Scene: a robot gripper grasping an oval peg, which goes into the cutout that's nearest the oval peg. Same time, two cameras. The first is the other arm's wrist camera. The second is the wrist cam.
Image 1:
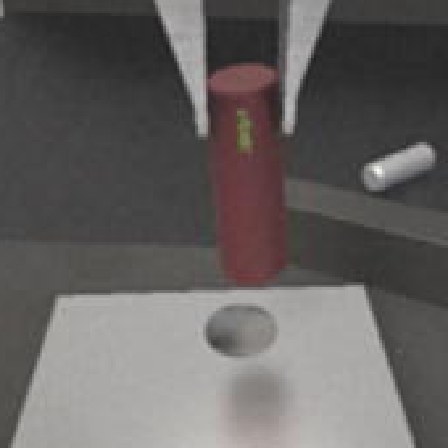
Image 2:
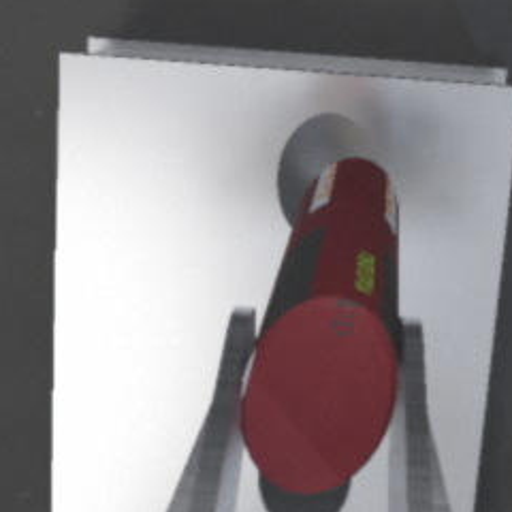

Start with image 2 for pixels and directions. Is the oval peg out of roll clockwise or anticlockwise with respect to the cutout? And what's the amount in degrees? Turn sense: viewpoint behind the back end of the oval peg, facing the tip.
10 deg clockwise
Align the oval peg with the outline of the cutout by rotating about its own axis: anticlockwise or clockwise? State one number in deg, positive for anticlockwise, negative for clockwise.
10
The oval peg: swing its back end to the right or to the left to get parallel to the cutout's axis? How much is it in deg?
3 deg right
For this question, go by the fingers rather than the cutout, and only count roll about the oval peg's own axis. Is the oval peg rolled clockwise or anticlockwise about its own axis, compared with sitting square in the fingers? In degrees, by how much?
10 deg clockwise
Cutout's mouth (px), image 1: (240, 329)
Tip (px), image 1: (255, 263)
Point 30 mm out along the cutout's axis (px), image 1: (238, 242)
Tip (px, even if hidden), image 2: (346, 223)
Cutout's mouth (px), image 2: (327, 180)
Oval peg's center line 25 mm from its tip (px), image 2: (337, 282)
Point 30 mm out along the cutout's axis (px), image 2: (320, 235)
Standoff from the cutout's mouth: 23 mm
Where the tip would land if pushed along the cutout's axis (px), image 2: (348, 183)
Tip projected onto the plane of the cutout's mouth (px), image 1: (256, 329)
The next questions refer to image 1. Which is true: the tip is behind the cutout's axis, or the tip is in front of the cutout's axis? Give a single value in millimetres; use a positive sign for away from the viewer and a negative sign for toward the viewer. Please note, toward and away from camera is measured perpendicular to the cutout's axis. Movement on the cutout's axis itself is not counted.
0
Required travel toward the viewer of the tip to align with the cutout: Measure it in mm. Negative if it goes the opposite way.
0
